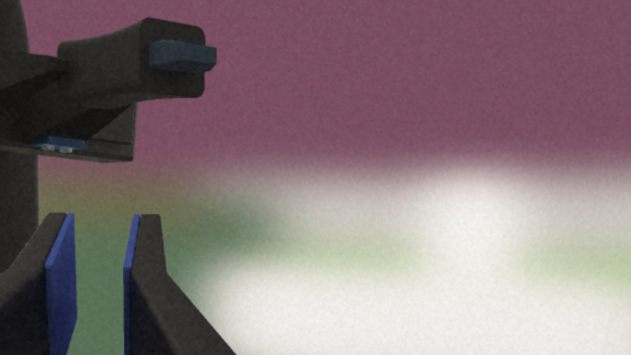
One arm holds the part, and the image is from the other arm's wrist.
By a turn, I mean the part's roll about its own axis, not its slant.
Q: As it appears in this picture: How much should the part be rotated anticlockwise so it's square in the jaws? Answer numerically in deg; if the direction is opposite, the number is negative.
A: -4
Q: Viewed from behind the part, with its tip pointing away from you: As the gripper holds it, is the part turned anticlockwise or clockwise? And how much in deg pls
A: clockwise, 4°
